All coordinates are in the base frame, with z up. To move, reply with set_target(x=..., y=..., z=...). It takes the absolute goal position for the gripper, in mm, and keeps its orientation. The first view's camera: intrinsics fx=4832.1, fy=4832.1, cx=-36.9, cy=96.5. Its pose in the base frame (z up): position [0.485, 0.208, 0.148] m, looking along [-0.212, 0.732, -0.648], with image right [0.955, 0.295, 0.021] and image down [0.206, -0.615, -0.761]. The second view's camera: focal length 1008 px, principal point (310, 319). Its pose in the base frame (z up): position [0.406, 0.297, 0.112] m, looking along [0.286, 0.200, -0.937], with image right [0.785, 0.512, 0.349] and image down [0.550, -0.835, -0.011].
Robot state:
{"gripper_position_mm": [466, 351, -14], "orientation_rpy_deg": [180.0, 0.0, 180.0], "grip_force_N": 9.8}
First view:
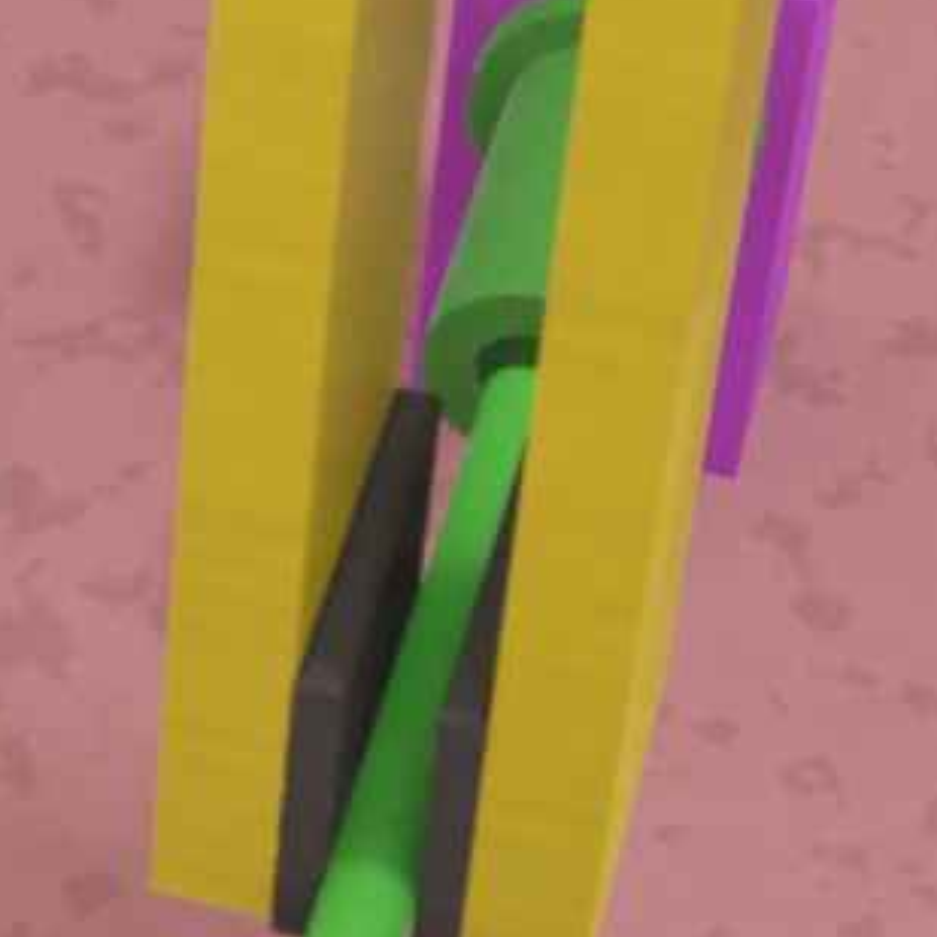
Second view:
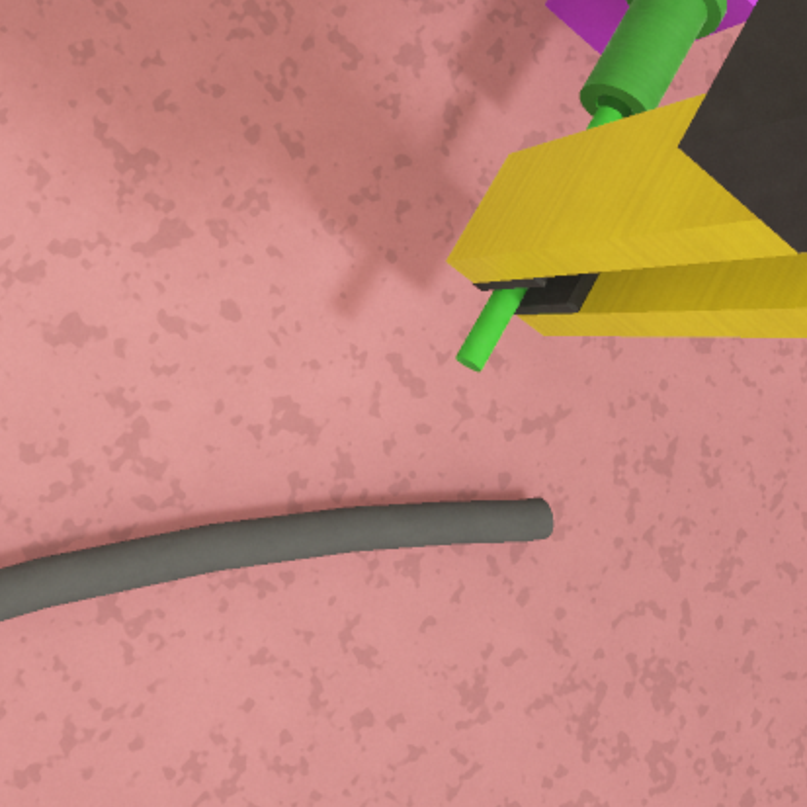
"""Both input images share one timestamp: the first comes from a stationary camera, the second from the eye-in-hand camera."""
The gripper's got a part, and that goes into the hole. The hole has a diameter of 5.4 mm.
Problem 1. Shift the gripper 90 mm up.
set_target(x=466, y=351, z=76)

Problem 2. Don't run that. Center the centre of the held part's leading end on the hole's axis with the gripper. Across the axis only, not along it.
set_target(x=466, y=351, z=-14)
